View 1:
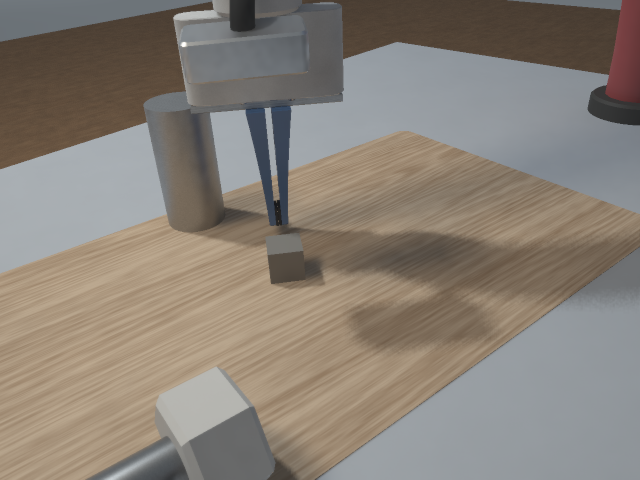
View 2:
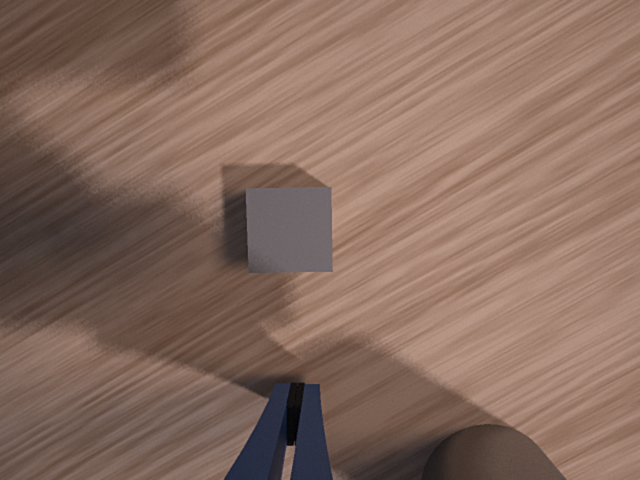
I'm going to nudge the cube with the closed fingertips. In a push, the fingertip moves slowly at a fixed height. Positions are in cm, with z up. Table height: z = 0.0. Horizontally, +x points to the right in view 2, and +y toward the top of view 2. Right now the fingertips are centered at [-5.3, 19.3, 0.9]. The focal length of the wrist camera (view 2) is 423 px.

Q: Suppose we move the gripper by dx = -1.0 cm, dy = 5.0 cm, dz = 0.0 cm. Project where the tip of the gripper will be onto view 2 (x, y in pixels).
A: [267, 255]

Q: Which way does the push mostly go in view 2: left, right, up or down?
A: up

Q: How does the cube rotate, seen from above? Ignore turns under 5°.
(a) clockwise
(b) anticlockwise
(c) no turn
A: a
